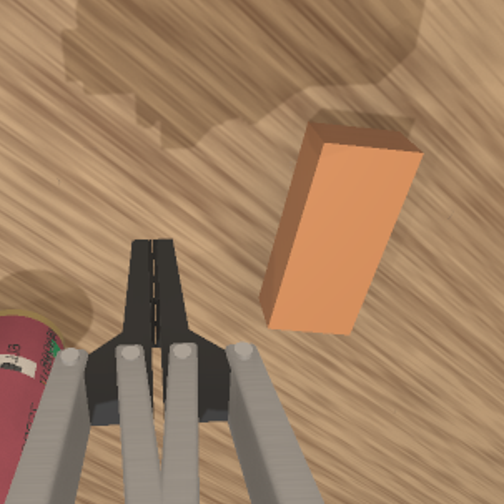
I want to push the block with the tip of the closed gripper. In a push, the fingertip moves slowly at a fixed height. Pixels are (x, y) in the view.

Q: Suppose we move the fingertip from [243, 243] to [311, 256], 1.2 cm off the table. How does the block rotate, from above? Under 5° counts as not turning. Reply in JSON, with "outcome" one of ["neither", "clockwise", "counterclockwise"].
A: {"outcome": "counterclockwise"}
